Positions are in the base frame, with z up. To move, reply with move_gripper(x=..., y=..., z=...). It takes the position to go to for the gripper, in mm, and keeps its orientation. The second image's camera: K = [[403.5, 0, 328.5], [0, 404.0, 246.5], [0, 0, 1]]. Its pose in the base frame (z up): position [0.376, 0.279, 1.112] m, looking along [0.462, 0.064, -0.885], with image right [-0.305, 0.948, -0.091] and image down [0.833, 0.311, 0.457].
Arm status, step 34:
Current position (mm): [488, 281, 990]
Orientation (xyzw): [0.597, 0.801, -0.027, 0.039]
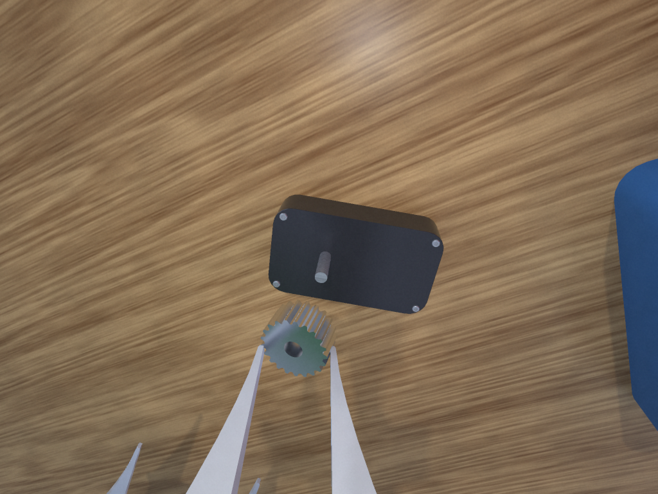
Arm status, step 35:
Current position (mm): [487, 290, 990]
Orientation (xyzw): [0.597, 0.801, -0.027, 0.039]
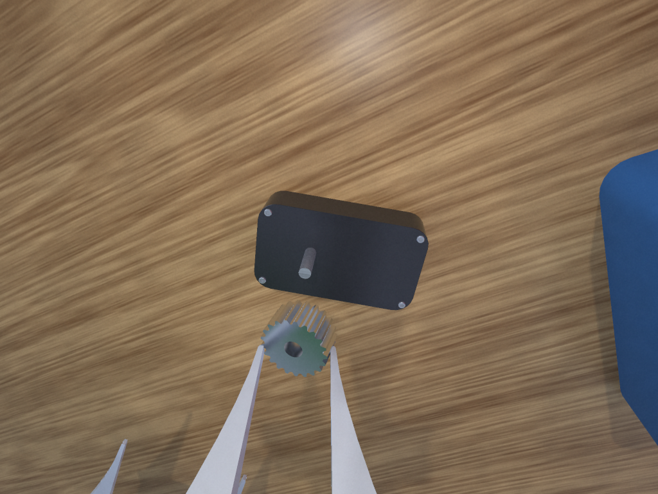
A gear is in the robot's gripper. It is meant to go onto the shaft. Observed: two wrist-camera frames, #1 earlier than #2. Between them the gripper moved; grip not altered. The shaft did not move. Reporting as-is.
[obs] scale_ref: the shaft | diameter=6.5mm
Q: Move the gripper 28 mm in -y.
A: move_gripper(x=487, y=262, z=990)
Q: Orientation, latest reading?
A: [0.597, 0.801, -0.027, 0.039]
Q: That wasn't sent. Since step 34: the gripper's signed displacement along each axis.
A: [-1, 9, 0]
